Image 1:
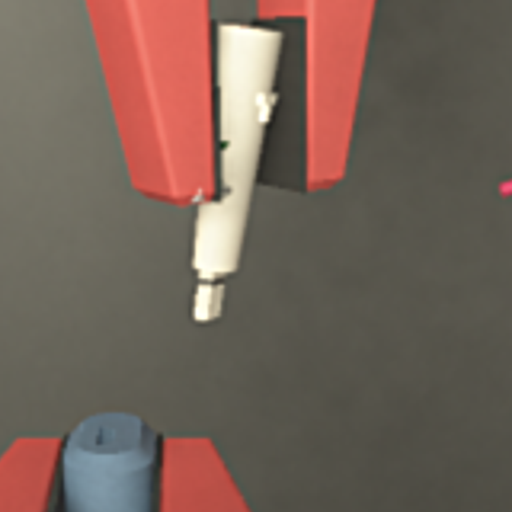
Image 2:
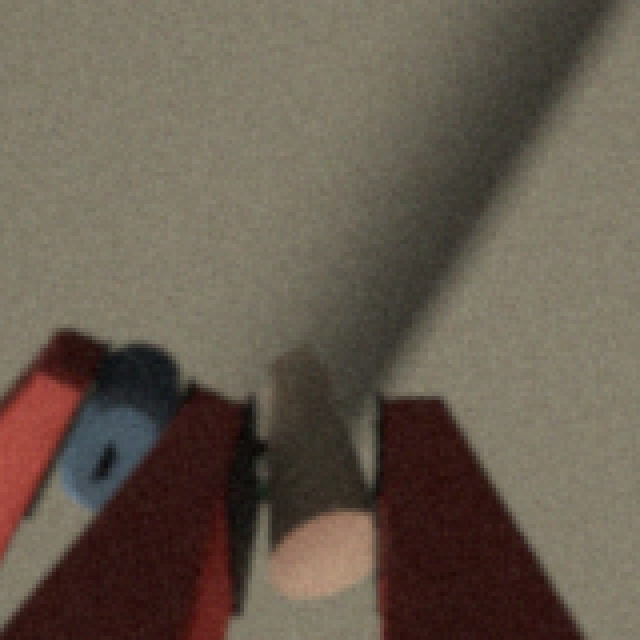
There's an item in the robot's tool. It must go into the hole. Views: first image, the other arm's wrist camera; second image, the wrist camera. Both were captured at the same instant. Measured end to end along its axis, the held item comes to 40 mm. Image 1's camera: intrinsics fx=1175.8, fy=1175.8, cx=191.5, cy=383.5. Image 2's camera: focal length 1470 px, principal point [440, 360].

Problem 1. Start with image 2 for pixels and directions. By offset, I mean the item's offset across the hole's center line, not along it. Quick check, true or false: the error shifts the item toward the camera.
True
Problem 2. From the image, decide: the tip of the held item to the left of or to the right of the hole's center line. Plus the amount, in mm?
Right, 19 mm
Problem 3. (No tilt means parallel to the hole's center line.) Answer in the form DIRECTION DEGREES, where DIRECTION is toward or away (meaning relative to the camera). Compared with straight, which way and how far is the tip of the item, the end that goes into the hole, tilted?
toward 1.9
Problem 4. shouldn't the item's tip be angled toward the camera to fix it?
no
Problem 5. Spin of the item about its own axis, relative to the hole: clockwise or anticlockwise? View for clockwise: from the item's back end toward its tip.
Clockwise
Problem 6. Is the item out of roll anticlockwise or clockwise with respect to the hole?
Clockwise
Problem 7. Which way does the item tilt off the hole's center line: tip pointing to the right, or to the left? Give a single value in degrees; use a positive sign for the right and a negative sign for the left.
-7.2
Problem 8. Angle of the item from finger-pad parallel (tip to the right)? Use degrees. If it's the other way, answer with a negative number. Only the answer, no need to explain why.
-8.2
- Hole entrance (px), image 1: [106, 435]
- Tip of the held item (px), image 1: [208, 316]
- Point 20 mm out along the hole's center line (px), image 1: [102, 276]
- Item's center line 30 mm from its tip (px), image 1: [238, 103]
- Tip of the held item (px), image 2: [293, 355]
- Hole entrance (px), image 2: [105, 464]
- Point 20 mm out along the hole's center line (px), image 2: [78, 548]
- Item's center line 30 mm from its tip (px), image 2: [317, 497]
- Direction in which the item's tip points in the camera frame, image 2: [-0.17, -0.47, 0.87]
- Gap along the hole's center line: 8 mm
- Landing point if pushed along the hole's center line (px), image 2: [295, 328]
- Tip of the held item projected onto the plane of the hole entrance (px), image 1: [208, 370]
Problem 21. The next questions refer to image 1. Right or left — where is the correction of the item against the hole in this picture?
Left
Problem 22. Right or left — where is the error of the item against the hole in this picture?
Right
